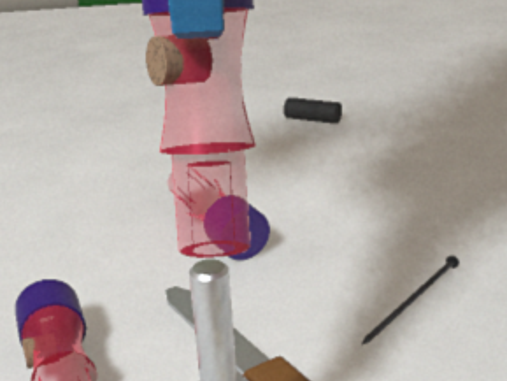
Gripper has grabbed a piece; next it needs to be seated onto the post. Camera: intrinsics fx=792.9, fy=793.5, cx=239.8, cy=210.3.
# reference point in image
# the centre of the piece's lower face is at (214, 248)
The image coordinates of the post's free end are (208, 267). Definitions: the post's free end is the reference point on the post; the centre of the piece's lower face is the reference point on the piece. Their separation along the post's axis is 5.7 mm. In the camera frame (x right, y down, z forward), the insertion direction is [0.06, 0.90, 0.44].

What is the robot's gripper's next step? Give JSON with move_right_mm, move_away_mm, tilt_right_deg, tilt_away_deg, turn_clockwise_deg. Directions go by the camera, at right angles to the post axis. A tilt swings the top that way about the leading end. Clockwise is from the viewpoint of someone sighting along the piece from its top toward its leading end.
{"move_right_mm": -1.6, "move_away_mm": 2.3, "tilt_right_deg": -1, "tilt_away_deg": -15, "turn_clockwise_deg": 0}
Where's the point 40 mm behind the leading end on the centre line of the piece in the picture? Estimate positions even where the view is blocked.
(201, 60)
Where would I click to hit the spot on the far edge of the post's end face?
(208, 259)
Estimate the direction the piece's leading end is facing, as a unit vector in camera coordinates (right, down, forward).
[0.06, 0.98, 0.20]
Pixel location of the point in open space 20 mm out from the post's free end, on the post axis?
(201, 184)
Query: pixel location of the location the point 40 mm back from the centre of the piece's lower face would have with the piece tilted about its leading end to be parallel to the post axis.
(199, 67)
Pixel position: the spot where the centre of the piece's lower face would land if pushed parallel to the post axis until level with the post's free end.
(216, 271)
